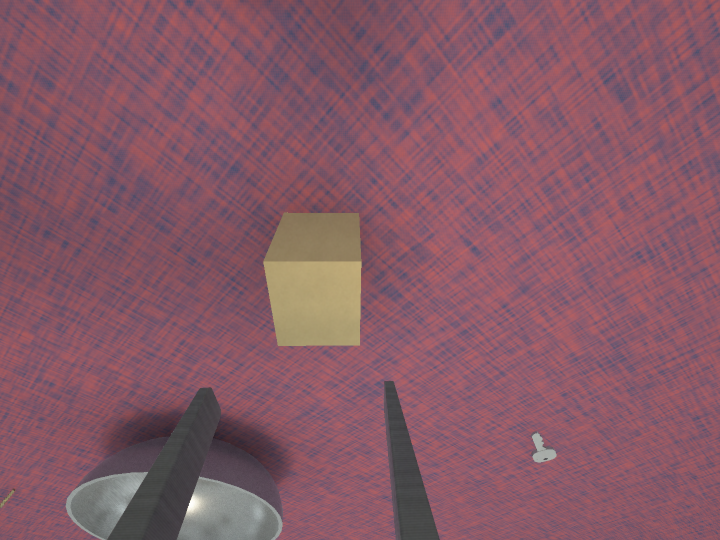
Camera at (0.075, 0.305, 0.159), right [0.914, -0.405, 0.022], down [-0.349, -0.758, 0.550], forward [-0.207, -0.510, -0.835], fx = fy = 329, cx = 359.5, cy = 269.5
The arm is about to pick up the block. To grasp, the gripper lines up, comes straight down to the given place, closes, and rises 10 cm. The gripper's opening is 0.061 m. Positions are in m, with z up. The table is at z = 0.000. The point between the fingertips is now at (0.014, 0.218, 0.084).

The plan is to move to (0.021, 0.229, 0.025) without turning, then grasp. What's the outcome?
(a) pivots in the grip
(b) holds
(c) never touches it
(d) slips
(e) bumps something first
b
